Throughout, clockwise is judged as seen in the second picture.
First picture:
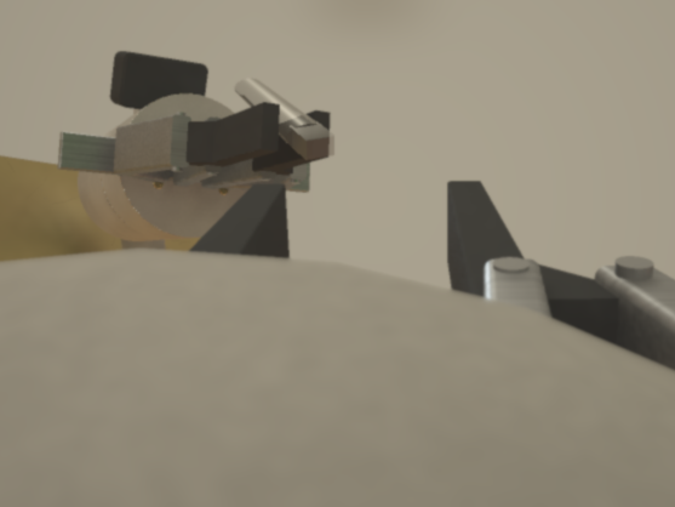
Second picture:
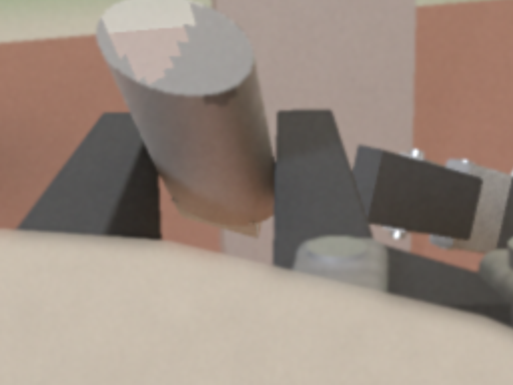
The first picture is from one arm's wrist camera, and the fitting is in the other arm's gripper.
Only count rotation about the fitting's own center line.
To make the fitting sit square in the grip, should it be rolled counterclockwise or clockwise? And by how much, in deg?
counterclockwise, 16°
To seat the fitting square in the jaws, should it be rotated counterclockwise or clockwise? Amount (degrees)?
counterclockwise, 16°
